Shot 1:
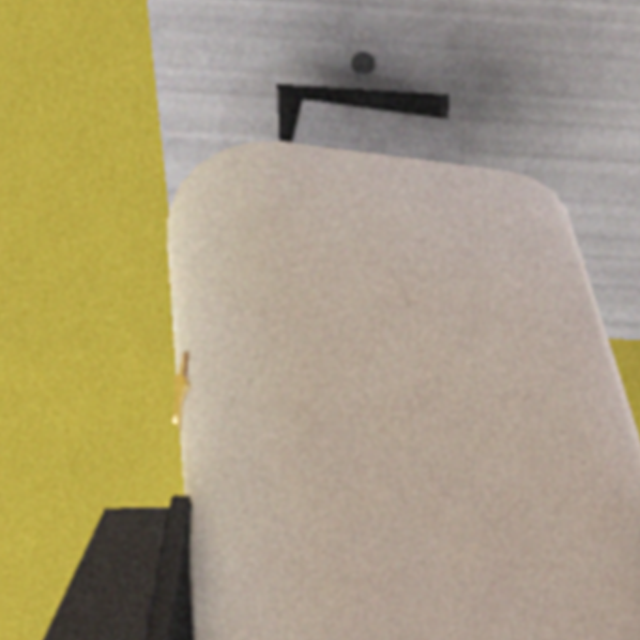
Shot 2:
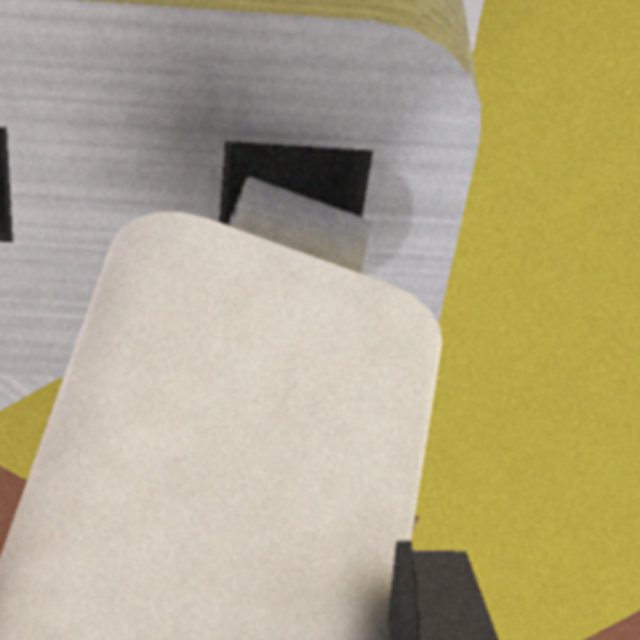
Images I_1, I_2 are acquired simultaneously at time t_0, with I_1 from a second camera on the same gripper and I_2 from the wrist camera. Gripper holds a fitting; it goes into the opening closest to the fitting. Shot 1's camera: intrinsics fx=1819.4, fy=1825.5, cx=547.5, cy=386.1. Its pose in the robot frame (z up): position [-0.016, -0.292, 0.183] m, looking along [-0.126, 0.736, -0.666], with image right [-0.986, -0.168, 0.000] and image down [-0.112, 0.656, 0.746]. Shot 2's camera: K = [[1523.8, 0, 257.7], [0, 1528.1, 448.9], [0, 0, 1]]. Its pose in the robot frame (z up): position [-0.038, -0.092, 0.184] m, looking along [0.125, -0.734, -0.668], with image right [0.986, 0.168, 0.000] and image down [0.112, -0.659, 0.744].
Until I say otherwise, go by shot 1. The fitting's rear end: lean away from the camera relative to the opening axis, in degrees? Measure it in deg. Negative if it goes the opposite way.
-6
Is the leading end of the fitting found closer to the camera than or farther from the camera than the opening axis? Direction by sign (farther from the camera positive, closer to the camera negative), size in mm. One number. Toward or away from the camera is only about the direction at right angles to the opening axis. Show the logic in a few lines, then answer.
Shot 1: leading end at (361, 168), opening at (363, 154)
Shot 2: leading end at (290, 239), opening at (292, 204)
Let g be the gap along the axis, d the offset away from shot 1's camera, and s the offset to the right in shot 1
s ≈ -0.1 mm
In shot 1 it looks 1.2 mm out along the axis: 0.66 g + 0.75 d = 1.2
In shot 2 it looks 3.4 mm out along the axis: 0.63 g - 0.76 d - 0.15 s = 3.4
Solving: g = 3.5 mm, d = -1.5 mm
=> -1.5
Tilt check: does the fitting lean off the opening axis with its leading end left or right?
left
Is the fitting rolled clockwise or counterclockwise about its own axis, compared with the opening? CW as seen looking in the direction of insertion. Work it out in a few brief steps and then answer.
Across its leading end, its midline runs from (290, 159) to (429, 177)
Matched to the opening, that would run from (289, 173) to (431, 164)
So it's rolled about 13° clockwise
=> clockwise
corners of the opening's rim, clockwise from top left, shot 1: (284, 90), (441, 99), (436, 214), (289, 206)
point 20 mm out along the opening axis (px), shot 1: (345, 323)
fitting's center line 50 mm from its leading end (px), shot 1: (451, 634)
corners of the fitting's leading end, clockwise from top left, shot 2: (250, 177), (368, 219), (328, 297), (217, 258)
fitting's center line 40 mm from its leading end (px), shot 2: (205, 575)
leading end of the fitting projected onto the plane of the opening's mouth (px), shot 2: (290, 216)
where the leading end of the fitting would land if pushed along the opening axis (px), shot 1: (363, 140)
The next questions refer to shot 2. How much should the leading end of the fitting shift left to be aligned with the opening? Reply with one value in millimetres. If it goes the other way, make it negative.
-0.2
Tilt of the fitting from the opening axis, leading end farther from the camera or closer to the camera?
closer
